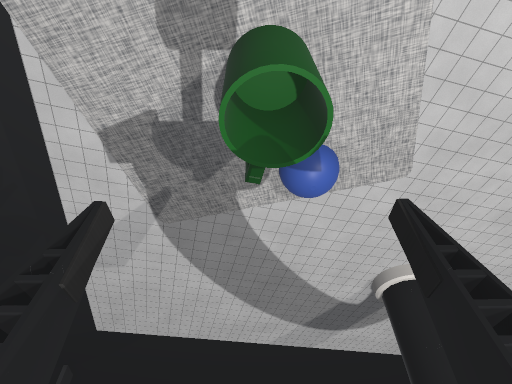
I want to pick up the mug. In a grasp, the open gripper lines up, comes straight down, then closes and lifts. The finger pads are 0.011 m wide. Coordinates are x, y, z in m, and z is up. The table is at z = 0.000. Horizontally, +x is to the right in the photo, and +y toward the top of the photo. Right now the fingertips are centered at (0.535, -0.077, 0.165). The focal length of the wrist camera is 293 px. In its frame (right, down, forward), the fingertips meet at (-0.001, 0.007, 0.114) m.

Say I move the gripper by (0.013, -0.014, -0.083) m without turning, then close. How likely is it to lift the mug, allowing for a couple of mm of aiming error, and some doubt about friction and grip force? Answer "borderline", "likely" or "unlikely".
borderline
